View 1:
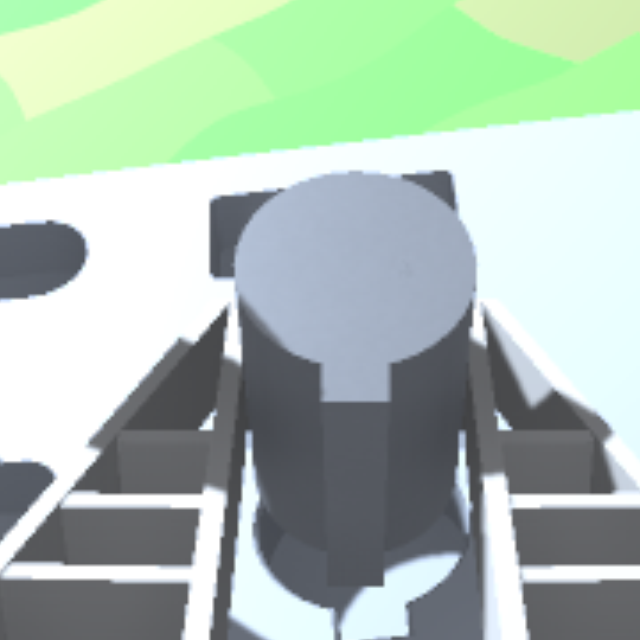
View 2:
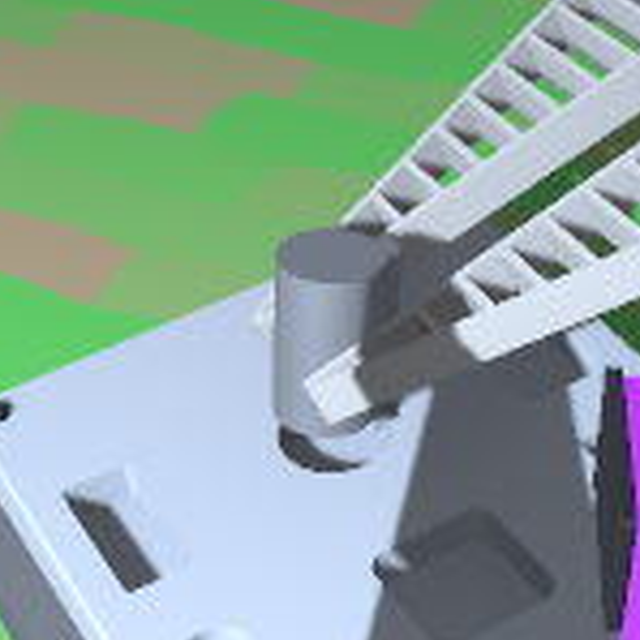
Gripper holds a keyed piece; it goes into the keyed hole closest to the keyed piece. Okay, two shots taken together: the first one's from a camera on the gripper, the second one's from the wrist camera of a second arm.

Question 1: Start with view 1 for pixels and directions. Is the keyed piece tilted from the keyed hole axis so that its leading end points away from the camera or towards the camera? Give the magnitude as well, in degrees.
away, 10°
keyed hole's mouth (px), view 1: [362, 521]
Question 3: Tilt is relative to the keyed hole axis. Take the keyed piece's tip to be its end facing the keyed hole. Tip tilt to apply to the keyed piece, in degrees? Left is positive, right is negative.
-4°
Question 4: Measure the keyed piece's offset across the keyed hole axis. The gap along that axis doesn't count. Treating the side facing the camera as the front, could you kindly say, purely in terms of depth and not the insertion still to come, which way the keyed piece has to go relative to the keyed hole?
Toward the front
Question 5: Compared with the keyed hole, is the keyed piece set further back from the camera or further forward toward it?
Further back
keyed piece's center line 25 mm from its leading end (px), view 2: [330, 278]
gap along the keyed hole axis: 6.5 mm
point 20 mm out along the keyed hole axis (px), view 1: [341, 372]
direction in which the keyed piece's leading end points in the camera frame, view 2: [-0.08, 0.87, 0.48]
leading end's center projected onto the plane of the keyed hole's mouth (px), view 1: [361, 509]
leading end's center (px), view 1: [355, 465]
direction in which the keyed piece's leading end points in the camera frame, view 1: [0.00, 0.60, 0.80]
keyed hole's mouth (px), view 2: [334, 431]
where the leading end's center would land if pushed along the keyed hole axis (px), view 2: [327, 434]
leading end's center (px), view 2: [324, 406]
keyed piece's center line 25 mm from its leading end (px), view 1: [355, 298]
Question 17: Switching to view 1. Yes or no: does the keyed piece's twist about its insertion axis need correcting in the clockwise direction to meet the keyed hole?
No
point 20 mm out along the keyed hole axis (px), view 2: [325, 343]
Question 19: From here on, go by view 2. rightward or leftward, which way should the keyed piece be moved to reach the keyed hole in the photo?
rightward
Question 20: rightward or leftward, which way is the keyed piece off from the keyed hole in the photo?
leftward
